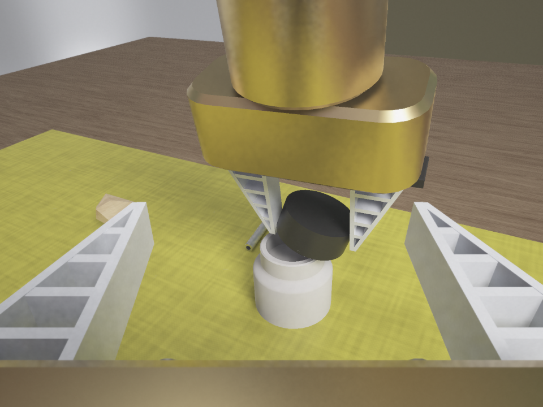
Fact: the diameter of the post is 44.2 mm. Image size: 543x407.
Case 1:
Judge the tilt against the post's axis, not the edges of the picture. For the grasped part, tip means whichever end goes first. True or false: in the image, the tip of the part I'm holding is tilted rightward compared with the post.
False

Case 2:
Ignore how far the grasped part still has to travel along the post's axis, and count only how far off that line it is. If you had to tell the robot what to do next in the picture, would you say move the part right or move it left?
I'd say move it left.

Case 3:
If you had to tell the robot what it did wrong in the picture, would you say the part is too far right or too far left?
I'd say it's too far right.

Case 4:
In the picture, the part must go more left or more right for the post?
More left

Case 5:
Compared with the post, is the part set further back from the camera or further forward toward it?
Further forward

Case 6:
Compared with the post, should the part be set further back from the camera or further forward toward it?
Further back

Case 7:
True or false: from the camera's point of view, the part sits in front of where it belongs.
True

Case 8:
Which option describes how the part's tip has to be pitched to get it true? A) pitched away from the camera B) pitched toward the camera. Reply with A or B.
B

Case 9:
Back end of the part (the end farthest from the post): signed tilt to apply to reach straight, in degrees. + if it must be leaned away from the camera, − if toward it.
2°
